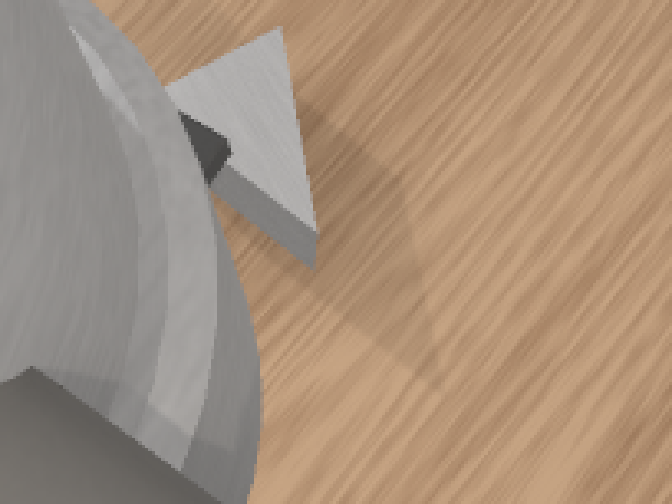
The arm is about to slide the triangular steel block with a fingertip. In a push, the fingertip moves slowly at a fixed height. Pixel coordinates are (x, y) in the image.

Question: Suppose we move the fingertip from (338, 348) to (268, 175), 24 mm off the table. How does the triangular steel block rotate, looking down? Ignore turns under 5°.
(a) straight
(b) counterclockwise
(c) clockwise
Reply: b
